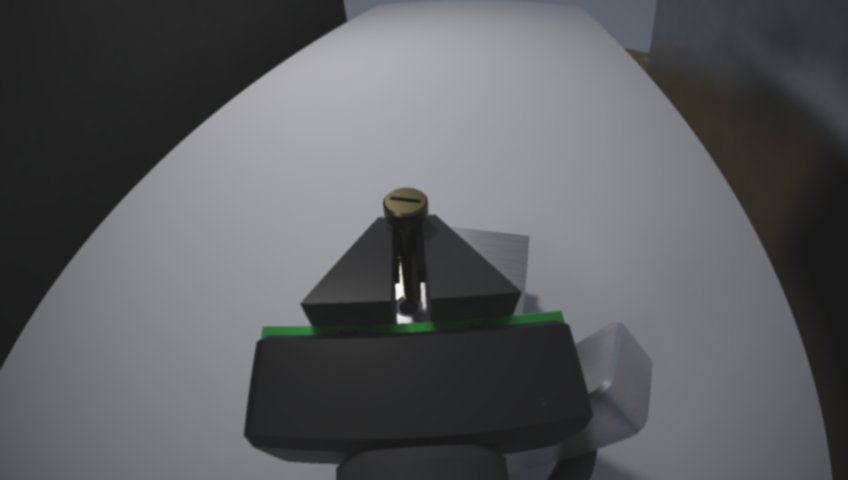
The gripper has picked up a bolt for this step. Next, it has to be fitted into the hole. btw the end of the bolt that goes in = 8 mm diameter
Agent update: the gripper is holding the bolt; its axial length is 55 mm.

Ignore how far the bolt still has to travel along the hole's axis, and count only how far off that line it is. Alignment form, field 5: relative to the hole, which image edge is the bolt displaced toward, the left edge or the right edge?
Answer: Right edge

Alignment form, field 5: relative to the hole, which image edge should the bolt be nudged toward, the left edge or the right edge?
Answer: Left edge

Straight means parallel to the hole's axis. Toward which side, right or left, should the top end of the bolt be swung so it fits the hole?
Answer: left

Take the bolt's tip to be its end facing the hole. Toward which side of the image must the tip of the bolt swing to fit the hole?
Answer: Right
